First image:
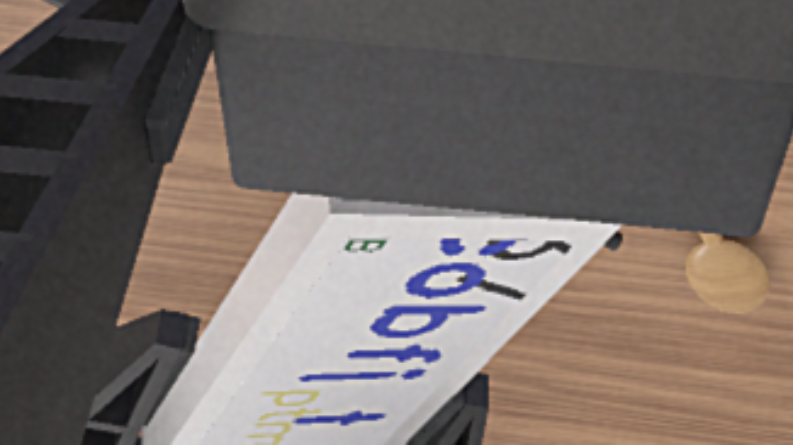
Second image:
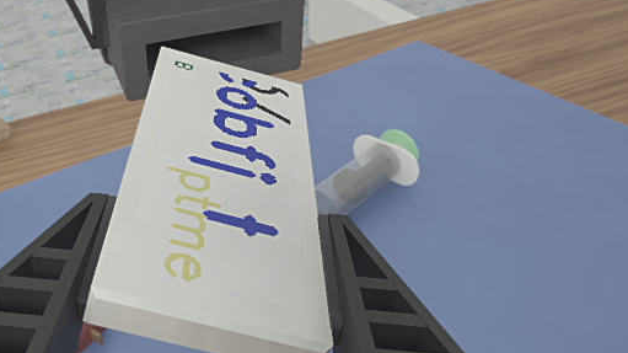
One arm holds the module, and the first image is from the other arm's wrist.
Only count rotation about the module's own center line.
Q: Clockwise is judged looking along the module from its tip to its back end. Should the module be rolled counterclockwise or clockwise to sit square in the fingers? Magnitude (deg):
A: clockwise, 12.2°

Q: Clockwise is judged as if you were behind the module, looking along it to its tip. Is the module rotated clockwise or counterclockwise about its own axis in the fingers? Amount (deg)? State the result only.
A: clockwise, 12.2°

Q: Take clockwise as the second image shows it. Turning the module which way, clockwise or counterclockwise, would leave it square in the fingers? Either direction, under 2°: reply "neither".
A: counterclockwise

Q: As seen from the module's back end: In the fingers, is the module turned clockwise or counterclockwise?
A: clockwise
